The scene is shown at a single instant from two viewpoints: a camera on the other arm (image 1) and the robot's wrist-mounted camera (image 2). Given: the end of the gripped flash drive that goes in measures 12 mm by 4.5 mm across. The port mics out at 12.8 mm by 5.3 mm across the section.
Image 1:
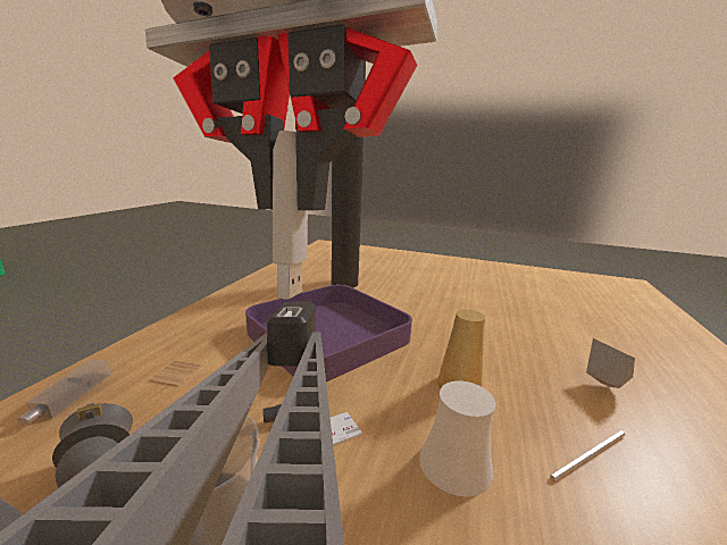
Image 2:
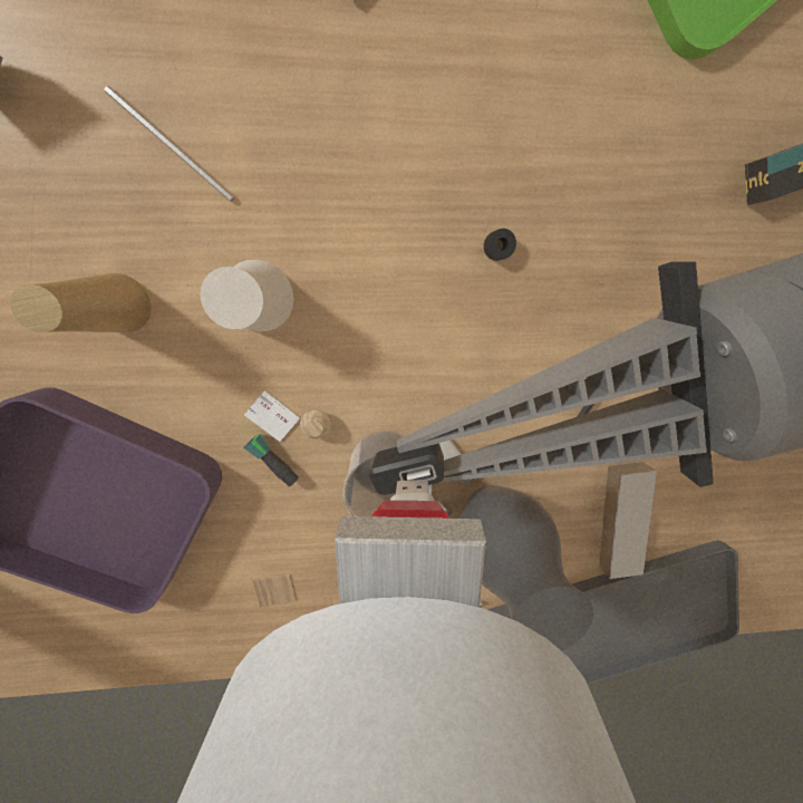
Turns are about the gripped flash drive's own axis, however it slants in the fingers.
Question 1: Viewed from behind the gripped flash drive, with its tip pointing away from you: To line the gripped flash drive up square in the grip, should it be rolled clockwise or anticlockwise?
Clockwise

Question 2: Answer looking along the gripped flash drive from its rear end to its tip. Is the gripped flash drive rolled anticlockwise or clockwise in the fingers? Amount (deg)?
6° anticlockwise
